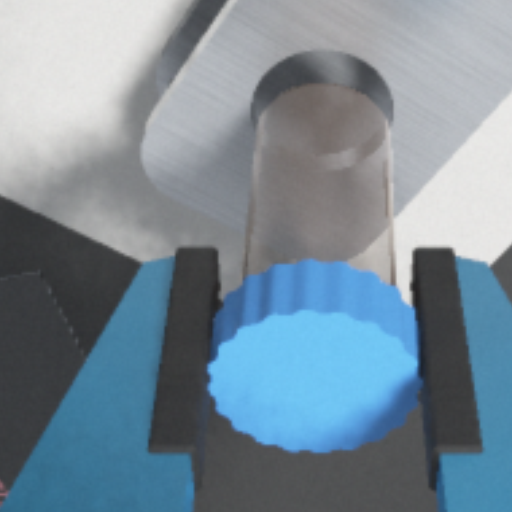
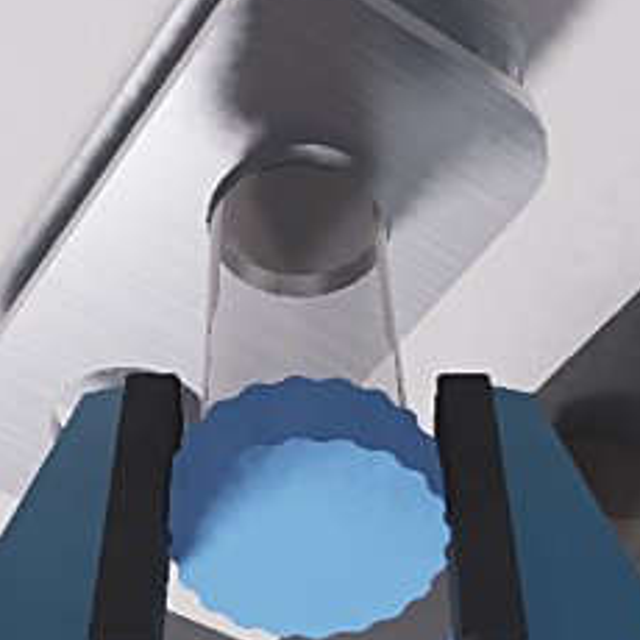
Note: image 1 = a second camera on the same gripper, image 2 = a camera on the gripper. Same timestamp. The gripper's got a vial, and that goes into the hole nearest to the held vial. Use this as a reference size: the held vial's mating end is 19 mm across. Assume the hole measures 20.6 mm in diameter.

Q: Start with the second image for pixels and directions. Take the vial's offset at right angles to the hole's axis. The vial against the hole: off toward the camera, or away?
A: toward the camera

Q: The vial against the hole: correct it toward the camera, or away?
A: away

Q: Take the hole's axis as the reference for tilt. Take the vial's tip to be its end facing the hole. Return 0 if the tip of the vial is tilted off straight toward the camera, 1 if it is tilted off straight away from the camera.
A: 1
